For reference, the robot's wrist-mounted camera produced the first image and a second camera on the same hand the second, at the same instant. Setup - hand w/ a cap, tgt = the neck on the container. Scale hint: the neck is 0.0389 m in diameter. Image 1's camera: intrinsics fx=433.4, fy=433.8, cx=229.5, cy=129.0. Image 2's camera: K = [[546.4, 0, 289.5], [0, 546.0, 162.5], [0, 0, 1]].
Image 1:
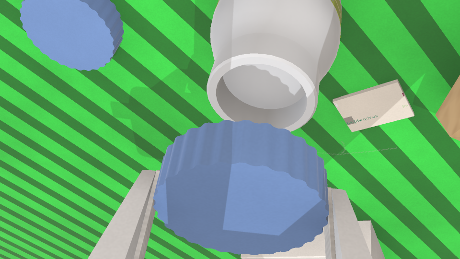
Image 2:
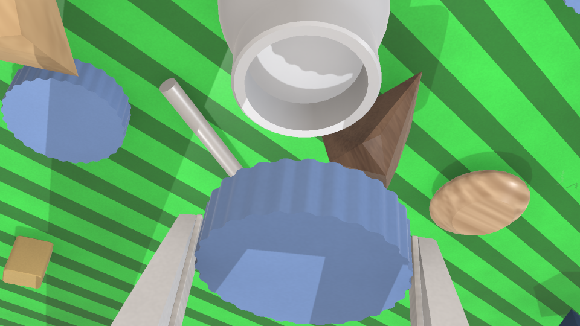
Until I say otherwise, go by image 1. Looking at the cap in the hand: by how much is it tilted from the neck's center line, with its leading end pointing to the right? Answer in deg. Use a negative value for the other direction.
-6
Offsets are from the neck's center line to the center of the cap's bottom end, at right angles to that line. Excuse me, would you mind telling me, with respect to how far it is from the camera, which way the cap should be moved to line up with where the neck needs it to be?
Farther from the camera
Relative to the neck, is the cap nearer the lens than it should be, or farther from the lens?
Nearer
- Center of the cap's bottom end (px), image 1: [243, 175]
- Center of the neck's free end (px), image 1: [260, 99]
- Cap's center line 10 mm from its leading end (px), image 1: [240, 206]
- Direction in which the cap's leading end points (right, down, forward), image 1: [0.10, -0.75, 0.66]
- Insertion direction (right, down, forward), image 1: [0.20, -0.74, 0.65]
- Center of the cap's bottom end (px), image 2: [306, 226]
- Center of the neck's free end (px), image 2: [306, 87]
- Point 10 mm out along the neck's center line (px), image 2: [306, 113]
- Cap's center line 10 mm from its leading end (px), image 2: [302, 265]
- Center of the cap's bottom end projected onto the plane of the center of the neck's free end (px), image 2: [303, 109]
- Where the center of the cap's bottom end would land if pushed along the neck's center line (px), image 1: [263, 83]
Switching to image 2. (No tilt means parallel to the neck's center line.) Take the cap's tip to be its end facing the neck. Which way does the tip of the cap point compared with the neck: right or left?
Right
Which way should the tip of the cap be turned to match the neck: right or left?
Left
